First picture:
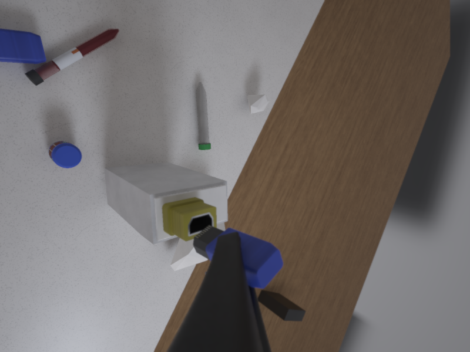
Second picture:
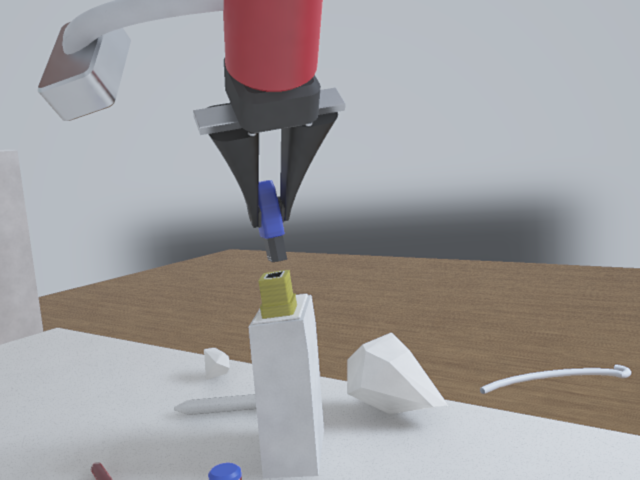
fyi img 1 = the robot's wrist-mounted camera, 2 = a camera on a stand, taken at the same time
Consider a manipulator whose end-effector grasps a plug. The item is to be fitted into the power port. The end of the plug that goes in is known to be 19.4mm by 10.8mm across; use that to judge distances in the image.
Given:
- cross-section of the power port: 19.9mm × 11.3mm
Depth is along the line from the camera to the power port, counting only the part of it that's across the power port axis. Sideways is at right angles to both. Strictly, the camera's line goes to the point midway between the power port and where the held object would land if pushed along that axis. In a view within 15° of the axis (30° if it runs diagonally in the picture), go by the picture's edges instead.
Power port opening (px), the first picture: (201, 223)
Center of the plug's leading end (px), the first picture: (204, 237)
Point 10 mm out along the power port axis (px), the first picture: (209, 227)
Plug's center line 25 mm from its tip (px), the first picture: (228, 248)
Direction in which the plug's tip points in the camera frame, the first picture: [-0.66, -0.10, 0.74]
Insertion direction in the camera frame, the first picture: [-0.67, -0.14, 0.73]
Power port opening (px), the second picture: (274, 275)
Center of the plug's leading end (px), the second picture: (277, 259)
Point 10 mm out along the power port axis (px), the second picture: (272, 261)
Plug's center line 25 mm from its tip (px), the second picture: (270, 226)
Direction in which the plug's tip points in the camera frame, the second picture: [0.18, 0.97, 0.14]
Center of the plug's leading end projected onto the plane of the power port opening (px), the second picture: (279, 275)
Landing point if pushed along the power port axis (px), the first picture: (194, 231)
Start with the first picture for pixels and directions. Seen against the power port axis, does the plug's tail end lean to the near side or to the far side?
Near side
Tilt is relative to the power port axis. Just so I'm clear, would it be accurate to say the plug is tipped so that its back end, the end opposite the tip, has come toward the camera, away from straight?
Yes
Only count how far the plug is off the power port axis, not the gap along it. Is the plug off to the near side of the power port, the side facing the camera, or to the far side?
near
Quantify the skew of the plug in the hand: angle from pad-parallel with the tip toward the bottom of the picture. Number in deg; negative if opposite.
0
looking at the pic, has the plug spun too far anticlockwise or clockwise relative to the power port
anticlockwise
